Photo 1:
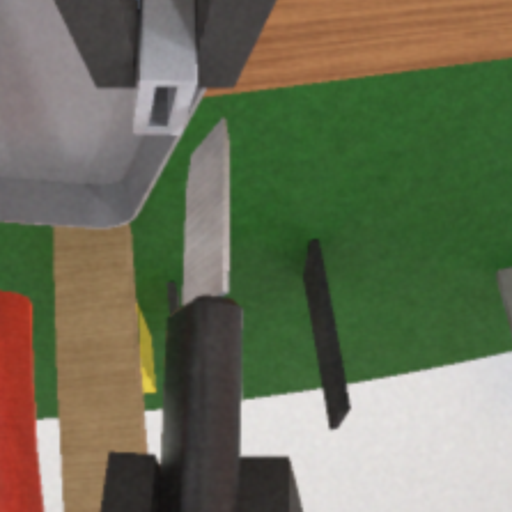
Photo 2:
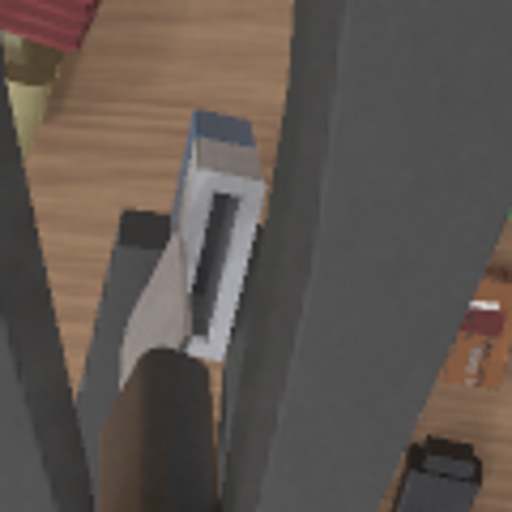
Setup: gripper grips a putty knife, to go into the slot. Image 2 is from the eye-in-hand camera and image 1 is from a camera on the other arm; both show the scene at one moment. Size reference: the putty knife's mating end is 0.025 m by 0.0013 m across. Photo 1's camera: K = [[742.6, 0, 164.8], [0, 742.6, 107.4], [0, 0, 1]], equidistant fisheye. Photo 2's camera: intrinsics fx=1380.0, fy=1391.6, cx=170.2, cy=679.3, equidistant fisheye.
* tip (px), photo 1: (207, 137)
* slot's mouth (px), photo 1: (162, 110)
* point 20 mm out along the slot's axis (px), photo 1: (161, 190)
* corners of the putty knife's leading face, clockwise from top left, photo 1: (222, 118), (224, 118), (194, 154), (191, 154)
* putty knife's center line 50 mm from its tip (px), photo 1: (202, 346)
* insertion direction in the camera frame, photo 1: [0.00, -0.93, 0.36]
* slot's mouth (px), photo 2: (211, 267)
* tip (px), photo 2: (152, 279)
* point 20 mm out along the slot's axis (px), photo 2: (214, 304)
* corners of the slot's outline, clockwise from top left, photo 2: (214, 192), (241, 198), (207, 339), (182, 334)
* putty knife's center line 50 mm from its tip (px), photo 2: (155, 433)
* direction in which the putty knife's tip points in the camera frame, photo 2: [-0.02, -0.70, 0.72]
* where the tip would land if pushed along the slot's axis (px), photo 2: (152, 266)
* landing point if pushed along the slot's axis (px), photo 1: (207, 108)

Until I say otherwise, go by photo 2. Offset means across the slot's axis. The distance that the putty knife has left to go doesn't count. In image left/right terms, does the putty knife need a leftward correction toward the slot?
No

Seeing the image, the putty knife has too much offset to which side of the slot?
The left

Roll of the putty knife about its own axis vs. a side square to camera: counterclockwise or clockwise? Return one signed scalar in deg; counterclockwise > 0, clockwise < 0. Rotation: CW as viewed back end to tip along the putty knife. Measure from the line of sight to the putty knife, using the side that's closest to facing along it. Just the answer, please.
-25

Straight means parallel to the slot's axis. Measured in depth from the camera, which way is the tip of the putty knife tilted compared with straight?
Toward the camera

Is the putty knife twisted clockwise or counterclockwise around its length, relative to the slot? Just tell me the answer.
clockwise

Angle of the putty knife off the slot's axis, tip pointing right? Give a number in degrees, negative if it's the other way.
-1
